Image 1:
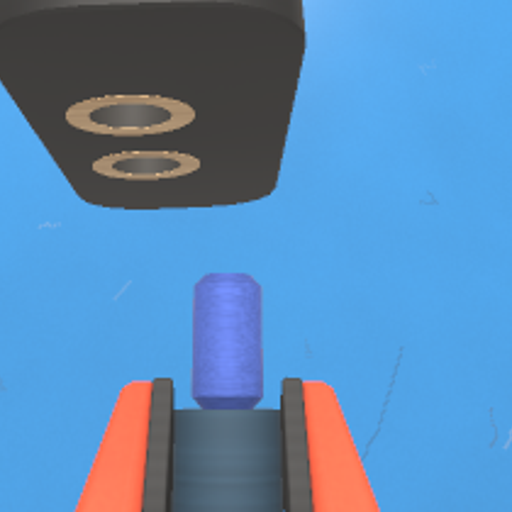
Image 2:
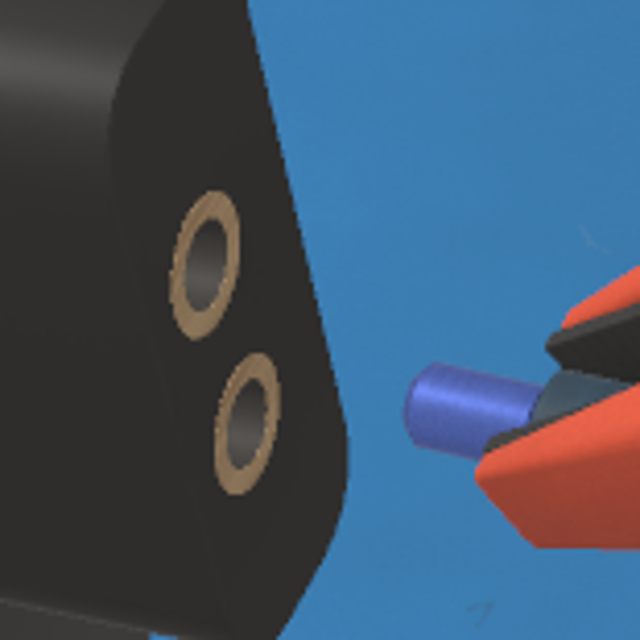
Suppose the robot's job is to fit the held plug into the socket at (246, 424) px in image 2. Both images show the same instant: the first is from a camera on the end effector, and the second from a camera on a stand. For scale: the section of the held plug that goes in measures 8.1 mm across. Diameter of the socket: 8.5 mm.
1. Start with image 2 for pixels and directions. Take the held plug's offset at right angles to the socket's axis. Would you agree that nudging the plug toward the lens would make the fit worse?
No
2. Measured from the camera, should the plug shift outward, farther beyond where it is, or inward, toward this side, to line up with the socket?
Inward
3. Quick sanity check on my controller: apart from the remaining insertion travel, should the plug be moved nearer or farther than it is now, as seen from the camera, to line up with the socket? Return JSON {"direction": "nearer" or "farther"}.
{"direction": "nearer"}
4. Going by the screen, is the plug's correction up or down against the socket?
The correction is down on the screen.
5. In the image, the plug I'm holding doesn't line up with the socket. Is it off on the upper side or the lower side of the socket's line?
upper
